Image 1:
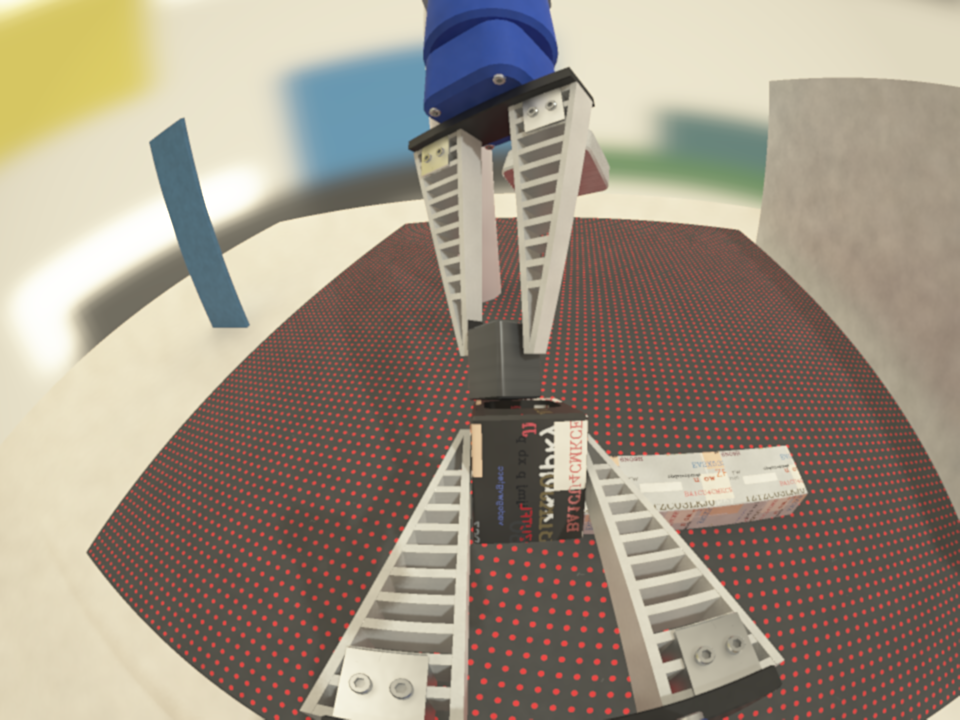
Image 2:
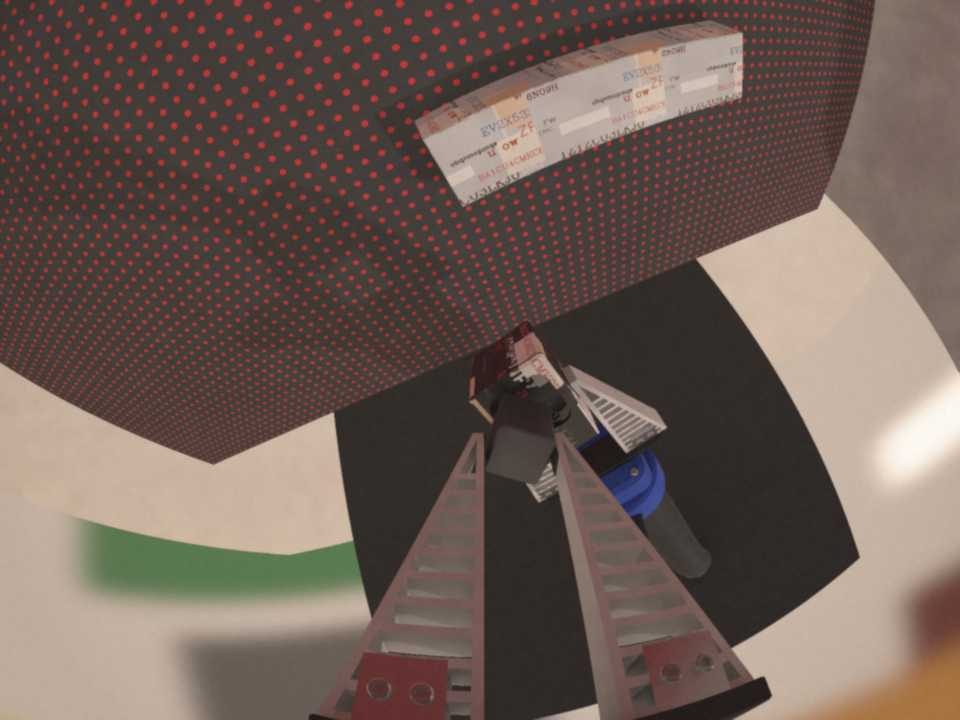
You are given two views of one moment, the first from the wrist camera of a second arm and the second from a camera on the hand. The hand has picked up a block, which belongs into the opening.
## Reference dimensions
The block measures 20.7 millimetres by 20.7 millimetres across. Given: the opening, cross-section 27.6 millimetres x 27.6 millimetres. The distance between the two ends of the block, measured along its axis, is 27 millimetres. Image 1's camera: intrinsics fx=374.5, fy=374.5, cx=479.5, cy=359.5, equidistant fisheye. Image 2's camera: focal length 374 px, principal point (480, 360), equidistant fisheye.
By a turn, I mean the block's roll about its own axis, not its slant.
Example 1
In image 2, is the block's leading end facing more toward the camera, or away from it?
Away
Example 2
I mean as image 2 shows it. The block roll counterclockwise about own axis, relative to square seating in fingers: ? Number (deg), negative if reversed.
-16
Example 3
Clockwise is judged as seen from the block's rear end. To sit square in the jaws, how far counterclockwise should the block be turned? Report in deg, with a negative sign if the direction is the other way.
16
